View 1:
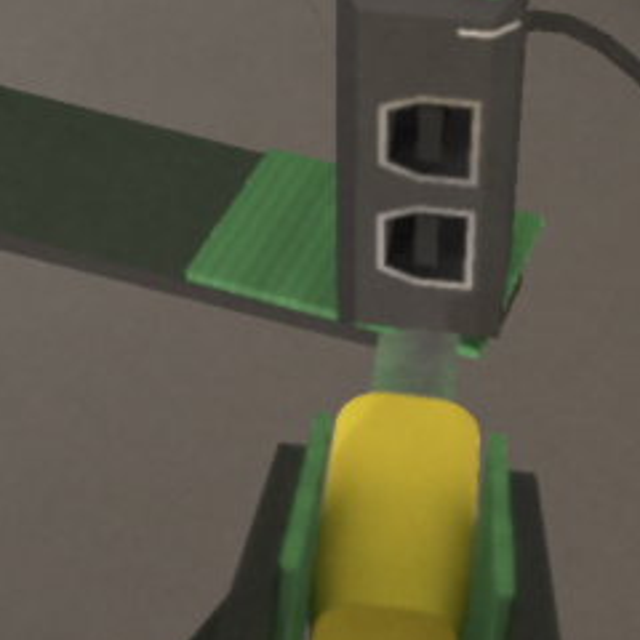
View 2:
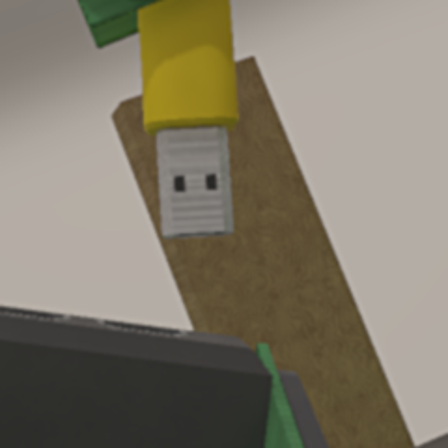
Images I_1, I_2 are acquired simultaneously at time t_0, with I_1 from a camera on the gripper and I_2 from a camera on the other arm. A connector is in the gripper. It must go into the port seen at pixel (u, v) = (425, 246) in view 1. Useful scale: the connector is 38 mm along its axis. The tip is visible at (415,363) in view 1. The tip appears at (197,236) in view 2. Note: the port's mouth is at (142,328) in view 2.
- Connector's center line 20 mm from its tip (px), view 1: (399,501)
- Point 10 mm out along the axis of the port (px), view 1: (411,318)
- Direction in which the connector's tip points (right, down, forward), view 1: [0.03, -0.41, 0.91]
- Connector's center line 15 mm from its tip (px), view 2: (189,103)
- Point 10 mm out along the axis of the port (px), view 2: (154,238)
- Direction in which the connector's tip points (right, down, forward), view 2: [0.05, 0.98, -0.18]
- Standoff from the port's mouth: 11 mm
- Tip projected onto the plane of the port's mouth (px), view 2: (185,333)
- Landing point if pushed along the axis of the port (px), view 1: (429,283)

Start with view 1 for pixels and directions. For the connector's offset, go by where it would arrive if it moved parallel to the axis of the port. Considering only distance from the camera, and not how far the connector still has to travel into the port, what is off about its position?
It is too far from the camera

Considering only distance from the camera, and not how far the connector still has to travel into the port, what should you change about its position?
Move it closer to the camera

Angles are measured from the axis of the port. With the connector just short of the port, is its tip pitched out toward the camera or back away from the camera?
Back away from the camera

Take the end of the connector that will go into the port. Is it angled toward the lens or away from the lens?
Away from the lens

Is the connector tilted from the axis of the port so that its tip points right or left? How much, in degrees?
2.4° left

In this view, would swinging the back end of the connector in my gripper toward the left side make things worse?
No

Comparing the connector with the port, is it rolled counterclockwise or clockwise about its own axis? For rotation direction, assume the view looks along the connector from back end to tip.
Clockwise
